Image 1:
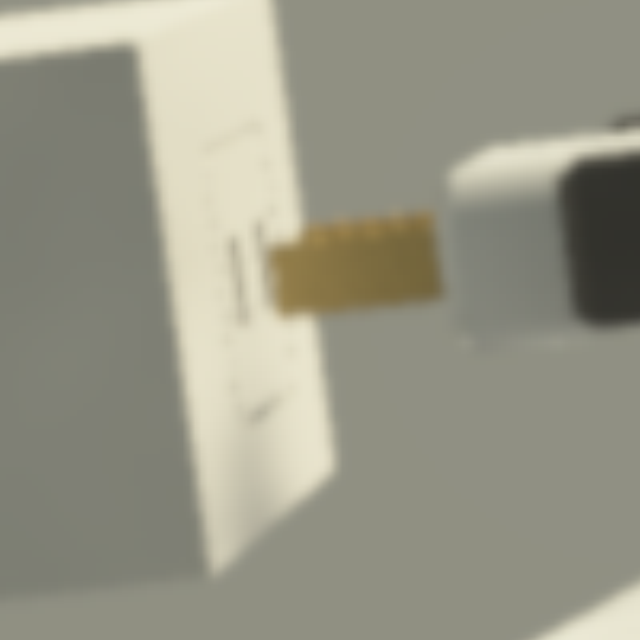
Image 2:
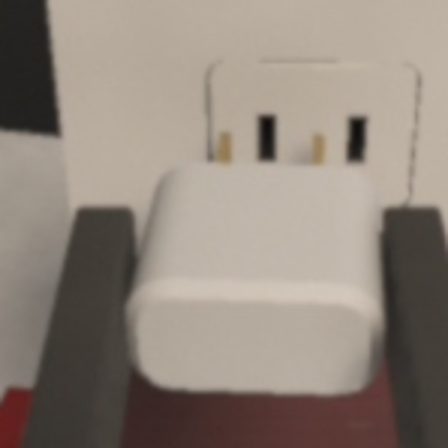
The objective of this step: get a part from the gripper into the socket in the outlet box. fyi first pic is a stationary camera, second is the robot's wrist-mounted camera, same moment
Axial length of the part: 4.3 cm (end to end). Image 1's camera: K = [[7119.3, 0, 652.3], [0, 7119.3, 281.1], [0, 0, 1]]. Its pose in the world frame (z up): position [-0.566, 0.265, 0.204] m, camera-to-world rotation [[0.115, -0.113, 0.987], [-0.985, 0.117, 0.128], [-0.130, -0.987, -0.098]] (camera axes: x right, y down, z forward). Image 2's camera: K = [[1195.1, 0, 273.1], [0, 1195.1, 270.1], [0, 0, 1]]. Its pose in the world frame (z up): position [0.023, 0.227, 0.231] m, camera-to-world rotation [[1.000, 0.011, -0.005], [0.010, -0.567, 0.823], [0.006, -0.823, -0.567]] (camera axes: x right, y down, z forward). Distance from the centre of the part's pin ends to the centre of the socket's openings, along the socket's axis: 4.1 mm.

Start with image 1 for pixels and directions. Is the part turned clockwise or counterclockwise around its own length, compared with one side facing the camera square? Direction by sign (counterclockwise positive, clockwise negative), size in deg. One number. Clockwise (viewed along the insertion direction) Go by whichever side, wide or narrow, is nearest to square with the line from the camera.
+5
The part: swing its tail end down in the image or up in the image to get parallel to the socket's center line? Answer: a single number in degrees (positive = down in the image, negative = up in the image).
0
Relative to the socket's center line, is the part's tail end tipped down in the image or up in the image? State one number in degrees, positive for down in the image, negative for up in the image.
0
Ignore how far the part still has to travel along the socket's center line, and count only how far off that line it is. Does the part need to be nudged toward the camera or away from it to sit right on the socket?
Away from it
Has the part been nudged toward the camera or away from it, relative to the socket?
Toward it
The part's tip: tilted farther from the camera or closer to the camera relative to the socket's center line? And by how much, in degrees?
2 degrees farther
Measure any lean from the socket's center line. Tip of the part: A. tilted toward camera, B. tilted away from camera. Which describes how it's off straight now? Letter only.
B
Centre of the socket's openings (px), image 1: [251, 273]
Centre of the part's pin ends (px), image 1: [288, 272]
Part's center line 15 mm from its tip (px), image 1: [462, 252]
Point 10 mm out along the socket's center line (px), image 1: [366, 259]
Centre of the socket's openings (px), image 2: [311, 139]
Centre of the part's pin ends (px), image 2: [272, 152]
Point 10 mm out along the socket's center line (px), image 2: [312, 175]
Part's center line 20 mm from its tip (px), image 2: [264, 230]
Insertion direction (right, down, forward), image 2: [0.01, -0.57, 0.82]
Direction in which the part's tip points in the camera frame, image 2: [0.05, -0.57, 0.82]
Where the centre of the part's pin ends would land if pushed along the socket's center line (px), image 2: [272, 137]
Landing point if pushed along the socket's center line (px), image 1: [240, 278]
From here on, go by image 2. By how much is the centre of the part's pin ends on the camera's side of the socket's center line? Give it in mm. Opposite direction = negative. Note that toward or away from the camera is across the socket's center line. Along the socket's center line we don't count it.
+0.3
